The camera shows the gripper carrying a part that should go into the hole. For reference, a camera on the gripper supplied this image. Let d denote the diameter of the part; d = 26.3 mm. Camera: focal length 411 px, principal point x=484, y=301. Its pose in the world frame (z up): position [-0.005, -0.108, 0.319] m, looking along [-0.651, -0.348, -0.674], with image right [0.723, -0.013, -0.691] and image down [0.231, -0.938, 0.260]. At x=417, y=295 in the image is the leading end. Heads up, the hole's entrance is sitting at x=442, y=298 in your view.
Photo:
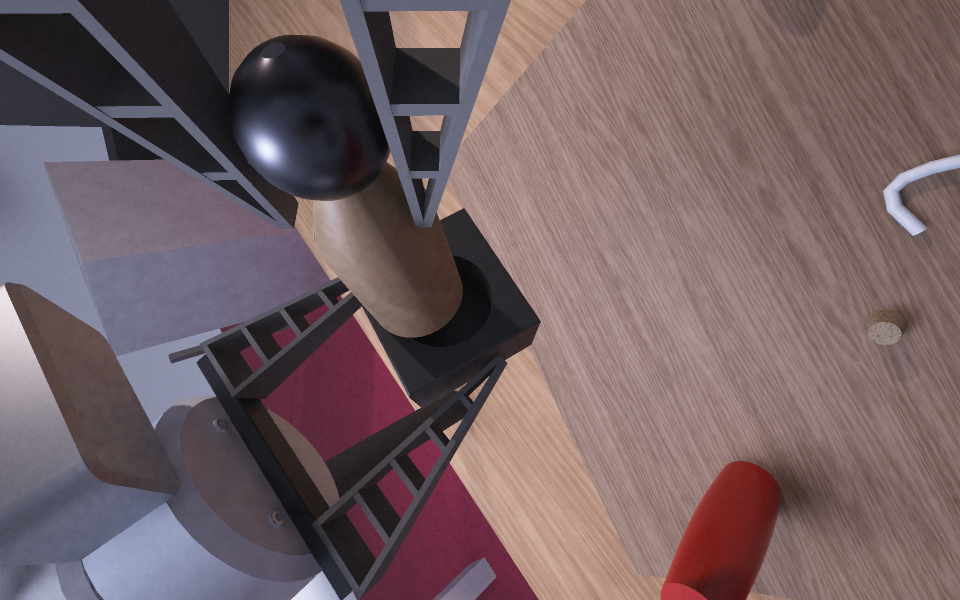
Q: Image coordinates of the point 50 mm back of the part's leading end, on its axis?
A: x=341, y=166
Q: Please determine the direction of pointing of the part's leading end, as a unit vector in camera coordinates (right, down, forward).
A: [0.12, 0.44, 0.89]
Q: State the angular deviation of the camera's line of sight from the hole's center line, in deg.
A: 22 degrees
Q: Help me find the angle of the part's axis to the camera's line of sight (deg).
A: 32 degrees
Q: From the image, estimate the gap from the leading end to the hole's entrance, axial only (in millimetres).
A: 3 mm
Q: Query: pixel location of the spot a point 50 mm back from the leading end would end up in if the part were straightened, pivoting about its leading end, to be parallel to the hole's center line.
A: x=373, y=185
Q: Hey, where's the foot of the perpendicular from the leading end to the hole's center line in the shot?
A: x=441, y=295
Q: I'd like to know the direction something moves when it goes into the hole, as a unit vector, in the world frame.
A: [-0.53, -0.66, -0.54]
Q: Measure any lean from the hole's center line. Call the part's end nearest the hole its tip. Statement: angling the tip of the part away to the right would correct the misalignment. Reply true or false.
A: false
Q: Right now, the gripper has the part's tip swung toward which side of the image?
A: Right
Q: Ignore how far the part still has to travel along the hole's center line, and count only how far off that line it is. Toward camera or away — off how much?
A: 2 mm away from the camera.
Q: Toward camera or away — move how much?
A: 2 mm toward the camera.
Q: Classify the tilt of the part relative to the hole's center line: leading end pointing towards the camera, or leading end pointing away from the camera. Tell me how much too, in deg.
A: Towards, 7 degrees
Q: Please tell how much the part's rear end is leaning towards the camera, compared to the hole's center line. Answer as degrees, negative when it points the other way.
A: -7
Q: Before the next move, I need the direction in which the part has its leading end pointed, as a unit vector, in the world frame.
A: [-0.39, -0.72, -0.57]
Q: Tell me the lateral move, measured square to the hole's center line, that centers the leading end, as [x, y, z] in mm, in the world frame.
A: [5.0, -0.1, -4.7]
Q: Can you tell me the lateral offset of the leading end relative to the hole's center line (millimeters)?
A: 7 mm
